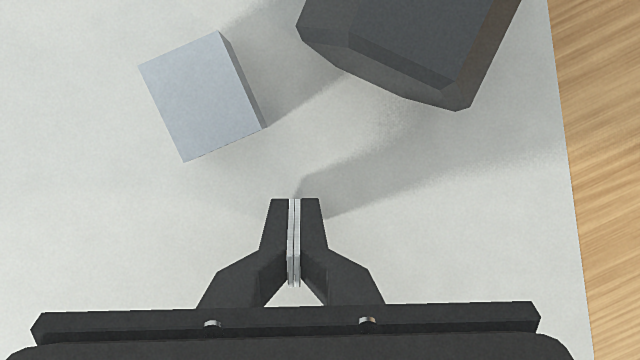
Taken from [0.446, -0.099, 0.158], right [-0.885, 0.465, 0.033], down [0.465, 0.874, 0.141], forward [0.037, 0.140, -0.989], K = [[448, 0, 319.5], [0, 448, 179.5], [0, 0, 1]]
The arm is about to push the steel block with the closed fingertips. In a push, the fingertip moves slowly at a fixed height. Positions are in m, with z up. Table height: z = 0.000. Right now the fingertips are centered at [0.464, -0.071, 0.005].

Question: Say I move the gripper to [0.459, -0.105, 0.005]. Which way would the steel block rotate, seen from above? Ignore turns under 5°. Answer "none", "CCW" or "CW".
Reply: CCW

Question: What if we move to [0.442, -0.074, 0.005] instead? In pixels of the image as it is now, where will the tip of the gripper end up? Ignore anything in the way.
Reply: [347, 174]

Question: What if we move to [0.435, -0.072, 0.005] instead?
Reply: [367, 170]
